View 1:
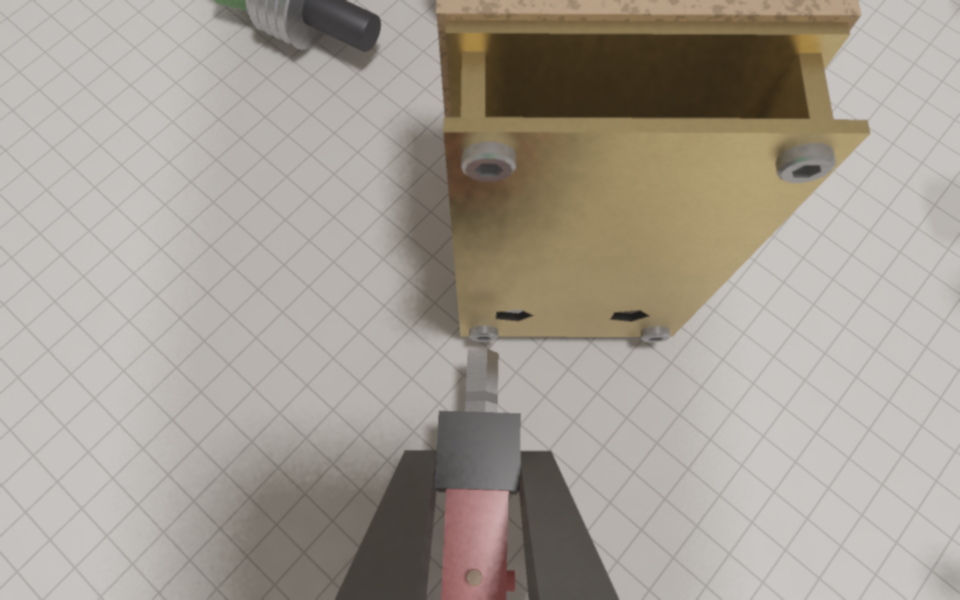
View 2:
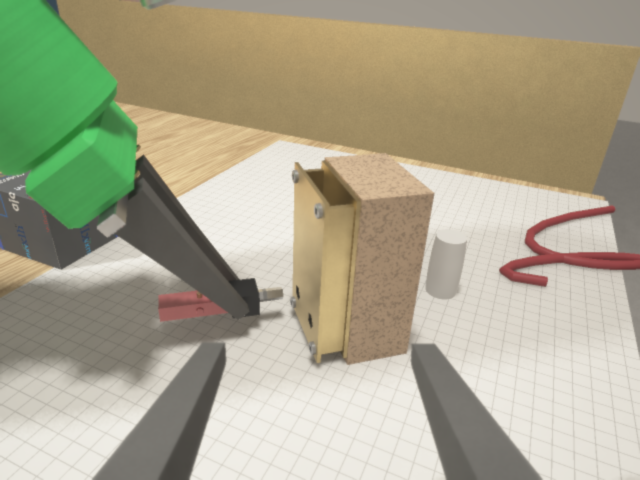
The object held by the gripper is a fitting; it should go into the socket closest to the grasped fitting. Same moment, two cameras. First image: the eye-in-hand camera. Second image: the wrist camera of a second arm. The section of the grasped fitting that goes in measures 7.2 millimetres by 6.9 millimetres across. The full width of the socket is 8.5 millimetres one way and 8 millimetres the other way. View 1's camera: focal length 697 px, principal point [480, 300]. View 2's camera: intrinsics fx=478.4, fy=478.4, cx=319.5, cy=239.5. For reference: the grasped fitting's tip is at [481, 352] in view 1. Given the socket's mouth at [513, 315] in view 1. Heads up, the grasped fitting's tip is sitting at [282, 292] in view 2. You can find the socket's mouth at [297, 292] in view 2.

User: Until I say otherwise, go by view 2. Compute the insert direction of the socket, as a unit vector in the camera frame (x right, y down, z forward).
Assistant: [0.96, -0.11, 0.28]
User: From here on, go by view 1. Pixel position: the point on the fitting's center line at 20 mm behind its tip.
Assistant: [478, 444]
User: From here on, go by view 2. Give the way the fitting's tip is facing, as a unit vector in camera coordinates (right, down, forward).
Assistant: [0.96, -0.09, 0.25]
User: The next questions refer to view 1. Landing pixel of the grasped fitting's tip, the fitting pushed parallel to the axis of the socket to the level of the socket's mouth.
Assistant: [481, 320]
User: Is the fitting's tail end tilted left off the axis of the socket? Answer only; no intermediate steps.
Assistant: Yes
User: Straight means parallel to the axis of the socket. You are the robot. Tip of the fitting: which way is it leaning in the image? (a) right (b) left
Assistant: a
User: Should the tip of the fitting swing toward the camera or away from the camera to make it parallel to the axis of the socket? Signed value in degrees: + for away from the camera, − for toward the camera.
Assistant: 0
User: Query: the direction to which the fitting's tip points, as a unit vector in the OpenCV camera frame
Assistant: [0.03, -0.95, 0.32]
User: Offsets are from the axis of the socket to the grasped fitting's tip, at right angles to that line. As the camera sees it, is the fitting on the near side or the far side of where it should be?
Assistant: the far side
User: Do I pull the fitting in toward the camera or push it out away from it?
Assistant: Pull it in toward the camera, 4 mm.
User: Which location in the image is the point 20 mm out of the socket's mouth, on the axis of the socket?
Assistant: [514, 407]
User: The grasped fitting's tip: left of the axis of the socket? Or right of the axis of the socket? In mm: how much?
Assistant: 7 mm left
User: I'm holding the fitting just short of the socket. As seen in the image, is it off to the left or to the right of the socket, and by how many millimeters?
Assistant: To the left, 7 mm
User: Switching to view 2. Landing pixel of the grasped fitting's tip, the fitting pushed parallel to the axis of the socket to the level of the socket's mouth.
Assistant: [294, 291]
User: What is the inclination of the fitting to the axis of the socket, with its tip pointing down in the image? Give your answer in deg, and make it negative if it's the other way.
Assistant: 1
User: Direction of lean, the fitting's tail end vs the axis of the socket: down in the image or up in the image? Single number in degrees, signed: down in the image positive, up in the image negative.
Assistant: -1
